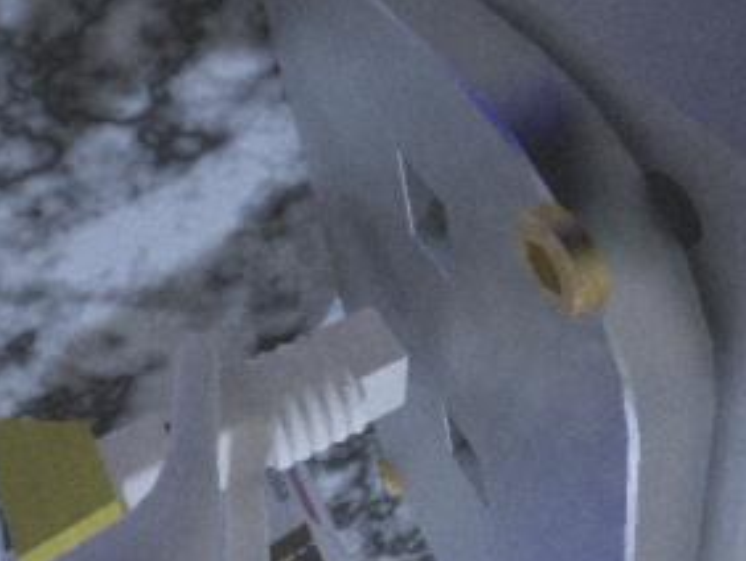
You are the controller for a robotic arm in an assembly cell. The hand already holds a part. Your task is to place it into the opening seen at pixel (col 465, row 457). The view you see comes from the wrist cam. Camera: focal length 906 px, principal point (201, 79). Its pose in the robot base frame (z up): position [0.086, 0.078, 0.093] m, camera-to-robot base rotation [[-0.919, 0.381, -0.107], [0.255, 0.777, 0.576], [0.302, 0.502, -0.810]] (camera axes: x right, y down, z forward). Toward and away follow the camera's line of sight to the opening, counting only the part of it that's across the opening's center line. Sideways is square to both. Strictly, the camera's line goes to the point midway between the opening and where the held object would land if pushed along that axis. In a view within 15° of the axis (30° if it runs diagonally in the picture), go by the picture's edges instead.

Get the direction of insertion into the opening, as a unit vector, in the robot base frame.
[-1.00, 0.00, 0.00]
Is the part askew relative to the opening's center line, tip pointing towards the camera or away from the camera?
away
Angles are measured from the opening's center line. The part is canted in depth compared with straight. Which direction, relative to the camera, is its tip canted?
Away from the camera
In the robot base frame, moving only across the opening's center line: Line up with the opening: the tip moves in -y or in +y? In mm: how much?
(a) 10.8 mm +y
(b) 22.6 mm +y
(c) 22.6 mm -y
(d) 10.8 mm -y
a
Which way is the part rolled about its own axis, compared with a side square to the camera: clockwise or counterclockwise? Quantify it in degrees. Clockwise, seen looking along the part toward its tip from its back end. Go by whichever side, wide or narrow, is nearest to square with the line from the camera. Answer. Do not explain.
counterclockwise, 26°
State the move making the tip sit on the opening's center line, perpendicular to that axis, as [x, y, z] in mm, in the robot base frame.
[0.0, 10.8, 8.5]
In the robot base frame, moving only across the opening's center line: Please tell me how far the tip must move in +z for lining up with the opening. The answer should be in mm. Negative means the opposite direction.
8.5
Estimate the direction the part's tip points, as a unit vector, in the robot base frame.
[-0.99, 0.10, -0.09]
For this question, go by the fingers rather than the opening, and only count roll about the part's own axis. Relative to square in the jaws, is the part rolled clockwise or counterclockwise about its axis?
clockwise
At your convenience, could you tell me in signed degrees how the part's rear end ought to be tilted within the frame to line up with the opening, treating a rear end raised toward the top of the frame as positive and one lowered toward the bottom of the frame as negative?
+2°
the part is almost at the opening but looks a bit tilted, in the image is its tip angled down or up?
its tip is angled up.
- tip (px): (389, 354)
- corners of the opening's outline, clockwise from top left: (442, 403), (480, 460), (487, 511), (451, 454)
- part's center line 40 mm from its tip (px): (51, 519)
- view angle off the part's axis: 73°
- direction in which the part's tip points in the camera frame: [0.91, -0.35, 0.24]
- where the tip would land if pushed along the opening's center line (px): (415, 342)
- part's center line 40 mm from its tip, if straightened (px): (55, 508)
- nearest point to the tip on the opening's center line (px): (438, 470)
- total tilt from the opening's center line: 8°
